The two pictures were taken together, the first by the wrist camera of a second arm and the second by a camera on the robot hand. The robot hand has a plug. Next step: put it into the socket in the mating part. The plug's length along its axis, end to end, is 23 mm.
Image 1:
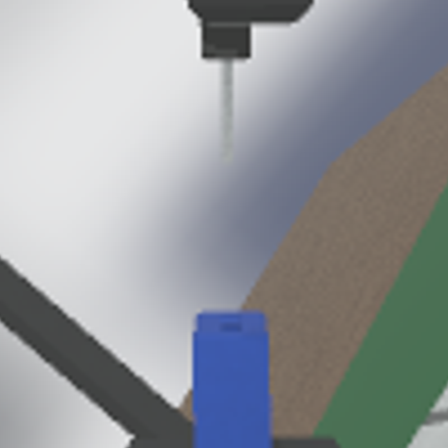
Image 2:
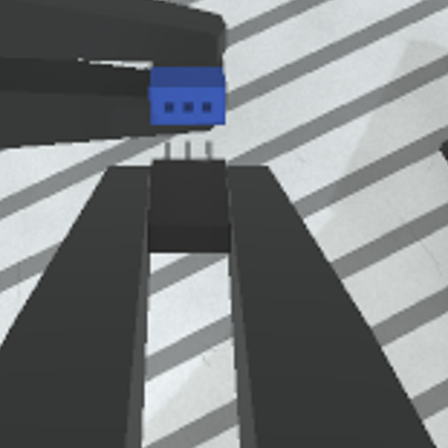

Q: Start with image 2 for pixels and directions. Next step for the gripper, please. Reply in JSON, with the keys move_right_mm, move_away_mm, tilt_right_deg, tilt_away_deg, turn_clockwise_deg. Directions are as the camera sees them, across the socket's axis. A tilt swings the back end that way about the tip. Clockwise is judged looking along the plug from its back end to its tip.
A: {"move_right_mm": 0.0, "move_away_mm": 0.0, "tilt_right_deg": 0, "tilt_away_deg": 0, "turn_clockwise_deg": 0}
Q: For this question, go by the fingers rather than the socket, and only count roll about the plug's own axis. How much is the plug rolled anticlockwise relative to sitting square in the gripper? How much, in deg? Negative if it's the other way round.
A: 0
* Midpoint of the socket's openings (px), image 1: (230, 322)
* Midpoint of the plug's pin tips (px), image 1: (228, 160)
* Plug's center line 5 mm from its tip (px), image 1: (226, 90)
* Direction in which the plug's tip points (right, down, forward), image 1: [0.01, 1.00, -0.05]
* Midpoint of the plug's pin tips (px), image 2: (188, 144)
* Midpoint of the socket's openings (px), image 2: (187, 107)
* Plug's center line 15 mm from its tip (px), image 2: (188, 203)
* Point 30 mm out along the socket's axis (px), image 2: (188, 219)
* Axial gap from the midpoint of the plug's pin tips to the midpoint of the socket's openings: 11.5 mm
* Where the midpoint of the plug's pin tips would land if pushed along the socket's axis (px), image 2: (187, 107)
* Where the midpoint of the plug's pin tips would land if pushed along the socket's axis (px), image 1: (230, 322)
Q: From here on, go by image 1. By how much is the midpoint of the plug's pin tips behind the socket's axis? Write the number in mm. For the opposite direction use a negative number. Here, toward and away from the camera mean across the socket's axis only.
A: 0.0
